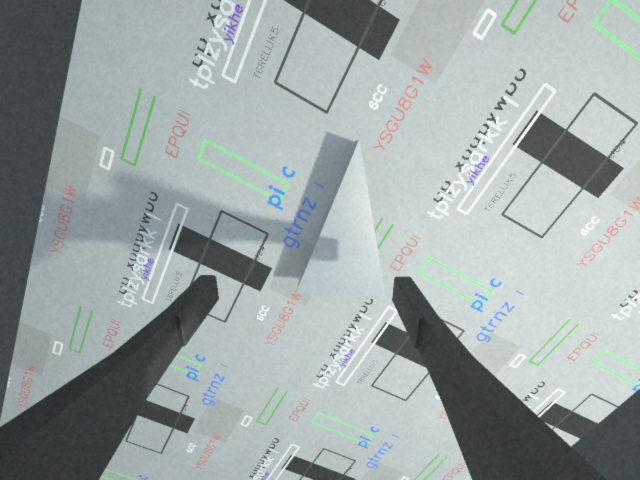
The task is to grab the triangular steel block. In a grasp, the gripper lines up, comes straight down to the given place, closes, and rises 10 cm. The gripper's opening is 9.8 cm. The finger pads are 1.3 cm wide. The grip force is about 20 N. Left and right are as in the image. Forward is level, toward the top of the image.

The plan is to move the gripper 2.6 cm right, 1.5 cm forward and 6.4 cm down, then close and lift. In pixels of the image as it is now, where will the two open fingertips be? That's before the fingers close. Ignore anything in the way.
[281, 230] and [408, 231]

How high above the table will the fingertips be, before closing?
1.4 cm

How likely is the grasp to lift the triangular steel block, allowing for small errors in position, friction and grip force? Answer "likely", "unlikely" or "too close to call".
likely
